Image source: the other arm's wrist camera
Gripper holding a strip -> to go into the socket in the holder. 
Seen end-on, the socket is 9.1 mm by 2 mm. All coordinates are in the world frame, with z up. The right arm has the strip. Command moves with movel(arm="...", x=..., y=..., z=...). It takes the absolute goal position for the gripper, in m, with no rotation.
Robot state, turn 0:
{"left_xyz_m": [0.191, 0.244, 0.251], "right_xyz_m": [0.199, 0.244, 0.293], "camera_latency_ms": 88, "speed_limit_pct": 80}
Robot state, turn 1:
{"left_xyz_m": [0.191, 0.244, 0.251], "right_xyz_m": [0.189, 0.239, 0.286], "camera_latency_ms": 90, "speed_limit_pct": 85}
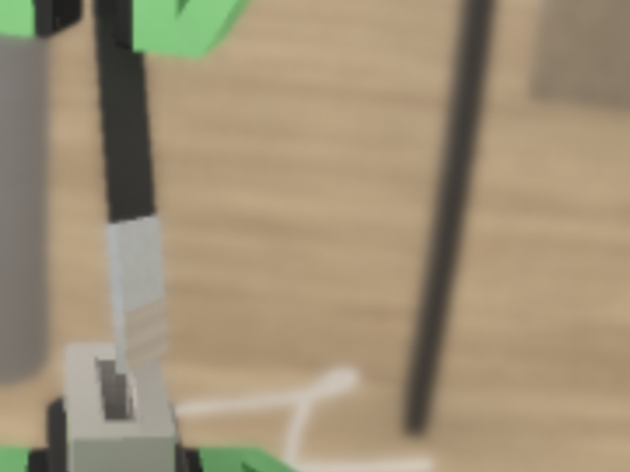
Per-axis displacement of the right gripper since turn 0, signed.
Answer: [-0.010, -0.005, -0.007]
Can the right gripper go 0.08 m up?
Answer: movel(arm="right", x=0.189, y=0.239, z=0.366)
